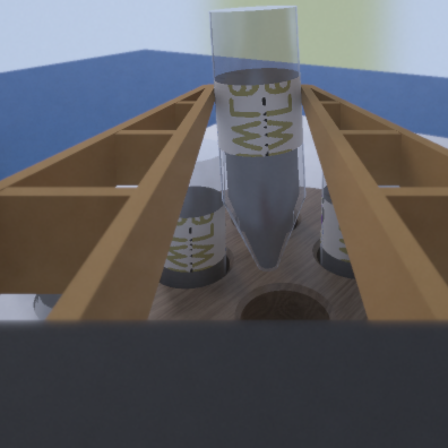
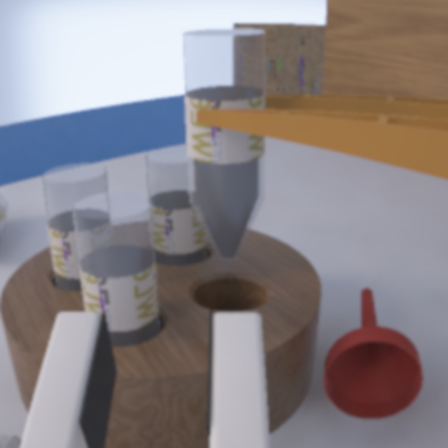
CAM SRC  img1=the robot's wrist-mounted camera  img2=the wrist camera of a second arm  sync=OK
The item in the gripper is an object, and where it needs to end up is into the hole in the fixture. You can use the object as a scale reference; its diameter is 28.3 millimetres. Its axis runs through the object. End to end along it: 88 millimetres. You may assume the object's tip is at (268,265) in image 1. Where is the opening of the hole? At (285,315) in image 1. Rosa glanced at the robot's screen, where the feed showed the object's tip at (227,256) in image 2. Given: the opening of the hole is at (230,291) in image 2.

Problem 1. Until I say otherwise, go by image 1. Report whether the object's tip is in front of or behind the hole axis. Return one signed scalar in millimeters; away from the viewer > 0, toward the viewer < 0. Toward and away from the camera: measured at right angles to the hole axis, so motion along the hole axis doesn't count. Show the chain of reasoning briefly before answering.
Image 1: tip at (268,265), hole at (285,315)
Image 2: tip at (227,256), hole at (230,291)
Let g be the gap along the axis, d the offset away from image 1's camera, and s the offset to the right in image 1
s ≈ -6.1 mm
In image 1 it looks 14.4 mm out along the axis: 0.79 g + 0.61 d + 0.01 s = 14.4
In image 2 it looks -1.0 mm across the axis (right is positive): -0.93 d + 0.36 s = -1.0
Solving: g = 19.3 mm, d = -1.3 mm
So: -1.3
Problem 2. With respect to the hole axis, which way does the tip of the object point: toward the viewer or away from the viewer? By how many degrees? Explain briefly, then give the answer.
Tip at (268,265)
50 mm back along its center line: (259,124)
If it were straight, that would be at (268,123)
The difference has a component of 0.0 px toward the viewer
At about 0.9 px/mm, that's 0.0 / 0.9 = 0.0 mm
Its back end leans asin(0.0 / 50) = 0° that way
So: 0°
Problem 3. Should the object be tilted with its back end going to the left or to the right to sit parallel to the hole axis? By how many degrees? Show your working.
Tip at (268,265)
50 mm back along its center line: (259,124)
If it were straight, that would be at (268,123)
The difference has a component of 8.7 px to the left
At about 3.02 px/mm, that's 8.7 / 3.02 = 2.9 mm
Its back end leans asin(2.9 / 50) = 3° that way, so its tip points to the right
So: Right, 3°
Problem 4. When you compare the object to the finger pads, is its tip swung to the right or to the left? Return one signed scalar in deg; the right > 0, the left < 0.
3
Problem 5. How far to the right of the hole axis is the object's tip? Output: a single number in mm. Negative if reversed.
-6.1
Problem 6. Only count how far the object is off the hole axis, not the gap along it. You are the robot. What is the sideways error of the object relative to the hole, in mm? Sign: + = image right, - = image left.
-6.1 mm
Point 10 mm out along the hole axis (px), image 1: (285,288)
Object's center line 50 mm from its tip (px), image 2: (225,135)
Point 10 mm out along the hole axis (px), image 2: (230,270)
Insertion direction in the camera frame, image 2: [0.00, 0.87, 0.49]
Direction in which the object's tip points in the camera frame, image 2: [0.02, 0.84, 0.54]
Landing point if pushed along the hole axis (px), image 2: (227,298)
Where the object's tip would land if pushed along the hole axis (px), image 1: (267,317)
